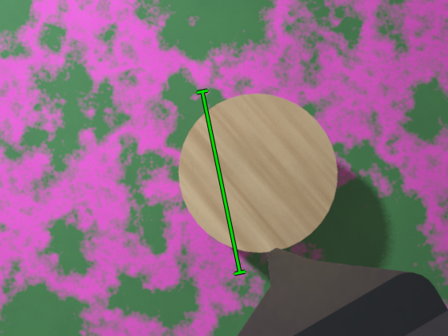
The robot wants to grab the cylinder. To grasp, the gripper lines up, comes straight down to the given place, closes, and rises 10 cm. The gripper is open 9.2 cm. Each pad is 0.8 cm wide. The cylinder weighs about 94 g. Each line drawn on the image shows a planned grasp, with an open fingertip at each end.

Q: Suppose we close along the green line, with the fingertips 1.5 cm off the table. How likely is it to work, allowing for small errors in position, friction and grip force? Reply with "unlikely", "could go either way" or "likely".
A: likely
